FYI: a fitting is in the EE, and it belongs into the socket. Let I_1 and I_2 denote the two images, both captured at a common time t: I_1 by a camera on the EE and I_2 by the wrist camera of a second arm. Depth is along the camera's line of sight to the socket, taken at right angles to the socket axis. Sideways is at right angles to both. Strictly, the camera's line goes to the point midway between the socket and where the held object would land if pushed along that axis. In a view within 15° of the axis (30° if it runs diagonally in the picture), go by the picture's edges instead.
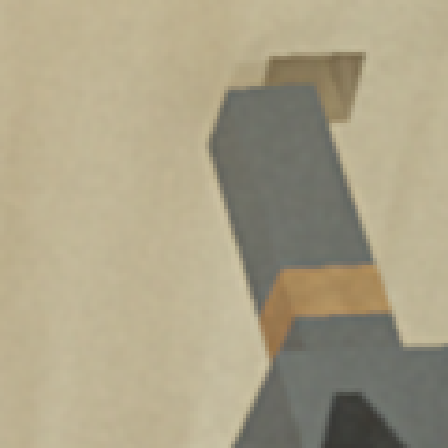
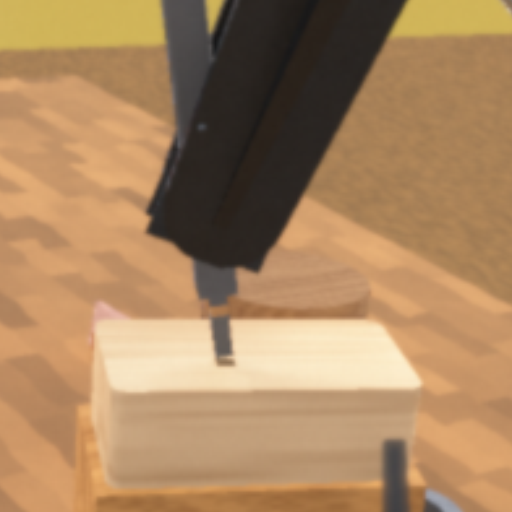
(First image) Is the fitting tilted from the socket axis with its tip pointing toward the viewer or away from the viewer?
toward

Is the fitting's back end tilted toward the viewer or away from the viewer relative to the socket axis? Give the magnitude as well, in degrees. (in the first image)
11 degrees away

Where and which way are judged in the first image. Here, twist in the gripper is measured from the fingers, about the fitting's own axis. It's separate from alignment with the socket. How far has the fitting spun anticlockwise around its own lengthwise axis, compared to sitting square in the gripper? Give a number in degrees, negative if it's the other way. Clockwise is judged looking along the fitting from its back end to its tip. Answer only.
5

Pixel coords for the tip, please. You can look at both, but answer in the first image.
(258, 112)

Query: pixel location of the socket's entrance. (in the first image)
(309, 90)

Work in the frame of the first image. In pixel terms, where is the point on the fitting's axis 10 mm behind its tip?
(319, 303)

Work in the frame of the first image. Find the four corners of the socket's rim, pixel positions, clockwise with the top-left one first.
(268, 55), (366, 51), (349, 123), (254, 127)

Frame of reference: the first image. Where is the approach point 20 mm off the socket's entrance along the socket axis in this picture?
(437, 441)

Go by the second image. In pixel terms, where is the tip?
(223, 353)

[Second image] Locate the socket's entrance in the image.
(225, 362)

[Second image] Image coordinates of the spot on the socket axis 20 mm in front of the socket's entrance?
(233, 270)

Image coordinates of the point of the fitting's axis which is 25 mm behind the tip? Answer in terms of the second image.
(210, 242)

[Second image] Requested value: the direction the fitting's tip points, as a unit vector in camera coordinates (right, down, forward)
[0.05, 0.87, 0.48]

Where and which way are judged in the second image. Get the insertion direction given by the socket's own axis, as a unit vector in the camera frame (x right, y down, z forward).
[-0.11, 0.92, 0.38]

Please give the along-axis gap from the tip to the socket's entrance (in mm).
1.2

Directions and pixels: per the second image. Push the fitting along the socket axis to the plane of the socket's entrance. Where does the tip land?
(223, 358)

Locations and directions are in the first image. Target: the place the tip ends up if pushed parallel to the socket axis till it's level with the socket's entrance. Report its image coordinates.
(253, 95)

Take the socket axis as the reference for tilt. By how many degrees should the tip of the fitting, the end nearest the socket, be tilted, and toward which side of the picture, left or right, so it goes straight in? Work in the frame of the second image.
10° to the left
